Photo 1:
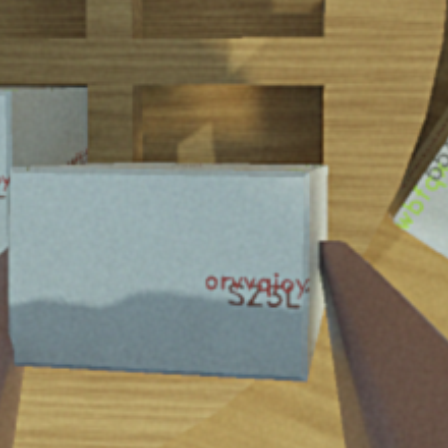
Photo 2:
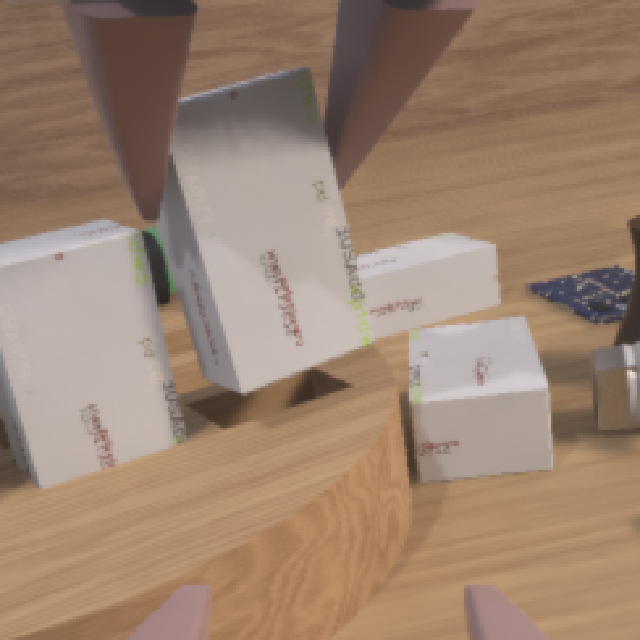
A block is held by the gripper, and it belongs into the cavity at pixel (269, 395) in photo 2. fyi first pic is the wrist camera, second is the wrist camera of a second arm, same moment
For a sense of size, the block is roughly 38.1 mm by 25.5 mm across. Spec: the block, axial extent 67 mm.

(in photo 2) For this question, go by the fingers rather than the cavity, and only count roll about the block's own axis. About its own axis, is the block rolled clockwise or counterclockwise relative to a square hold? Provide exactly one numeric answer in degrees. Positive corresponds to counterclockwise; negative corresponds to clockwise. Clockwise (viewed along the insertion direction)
-1
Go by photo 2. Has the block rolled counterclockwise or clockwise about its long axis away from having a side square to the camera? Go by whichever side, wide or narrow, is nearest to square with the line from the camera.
counterclockwise
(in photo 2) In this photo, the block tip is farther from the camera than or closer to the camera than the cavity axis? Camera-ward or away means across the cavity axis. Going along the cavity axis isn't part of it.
closer
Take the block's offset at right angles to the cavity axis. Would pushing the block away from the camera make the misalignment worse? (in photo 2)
No
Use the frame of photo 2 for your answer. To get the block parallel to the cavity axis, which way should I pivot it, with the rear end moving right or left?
right
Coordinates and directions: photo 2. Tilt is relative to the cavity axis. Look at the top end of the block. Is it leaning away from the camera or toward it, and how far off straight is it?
Away from the camera, 3 degrees
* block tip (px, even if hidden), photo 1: x=226, y=230
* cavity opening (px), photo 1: x=226, y=149
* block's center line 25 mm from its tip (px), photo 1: x=206, y=241
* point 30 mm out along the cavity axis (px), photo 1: x=215, y=162
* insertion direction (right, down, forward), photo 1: [0.12, -0.09, 0.99]
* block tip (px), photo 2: x=288, y=362
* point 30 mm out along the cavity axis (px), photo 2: x=249, y=287
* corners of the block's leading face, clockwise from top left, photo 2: x=207, y=380, x=328, y=333, x=372, y=344, x=244, y=395
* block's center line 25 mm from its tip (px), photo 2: x=262, y=267
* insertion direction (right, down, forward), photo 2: [0.14, 0.89, 0.42]
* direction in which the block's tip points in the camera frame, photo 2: [0.24, 0.89, 0.39]
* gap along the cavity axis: 12.4 mm
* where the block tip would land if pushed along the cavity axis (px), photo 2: x=296, y=407
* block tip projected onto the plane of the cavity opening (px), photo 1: x=230, y=220
